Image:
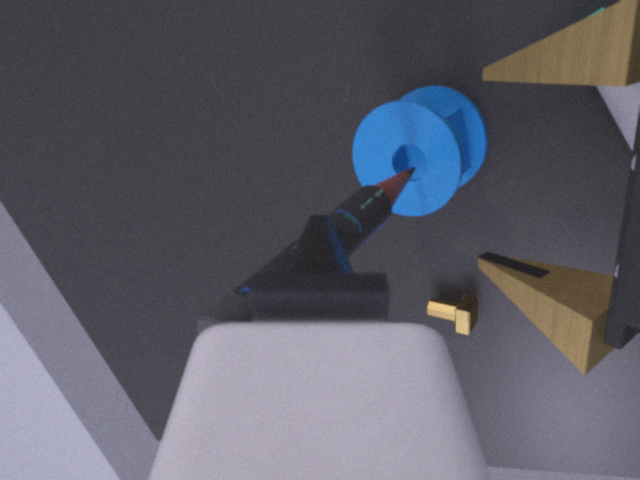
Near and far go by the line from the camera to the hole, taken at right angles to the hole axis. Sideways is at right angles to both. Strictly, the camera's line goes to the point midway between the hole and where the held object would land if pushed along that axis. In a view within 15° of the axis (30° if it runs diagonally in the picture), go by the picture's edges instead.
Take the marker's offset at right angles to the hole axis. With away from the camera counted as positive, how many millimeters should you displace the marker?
1 mm

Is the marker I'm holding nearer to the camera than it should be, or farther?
It's nearer than it should be.

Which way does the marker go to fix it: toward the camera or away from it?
Away from the camera, 1 mm.

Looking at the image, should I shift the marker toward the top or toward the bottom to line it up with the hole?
Shift it toward the top of the image.

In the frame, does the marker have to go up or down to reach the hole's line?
It has to go up in the frame.

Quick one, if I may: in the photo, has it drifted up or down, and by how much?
Down, 3 mm

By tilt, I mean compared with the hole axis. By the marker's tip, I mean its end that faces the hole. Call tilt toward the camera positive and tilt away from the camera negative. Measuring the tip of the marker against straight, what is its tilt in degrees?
+3°

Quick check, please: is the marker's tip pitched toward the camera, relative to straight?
Yes

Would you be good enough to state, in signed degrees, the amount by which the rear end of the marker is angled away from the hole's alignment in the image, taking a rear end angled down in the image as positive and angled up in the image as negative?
+3°

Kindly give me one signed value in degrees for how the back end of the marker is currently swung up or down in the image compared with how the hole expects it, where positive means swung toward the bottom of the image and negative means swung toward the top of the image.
+3°
